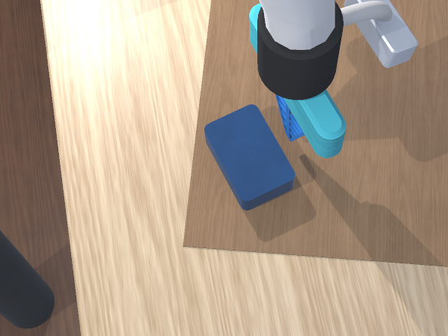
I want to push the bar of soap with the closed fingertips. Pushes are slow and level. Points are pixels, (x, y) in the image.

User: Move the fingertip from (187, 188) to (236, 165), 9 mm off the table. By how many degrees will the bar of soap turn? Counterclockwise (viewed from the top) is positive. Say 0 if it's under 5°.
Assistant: 0
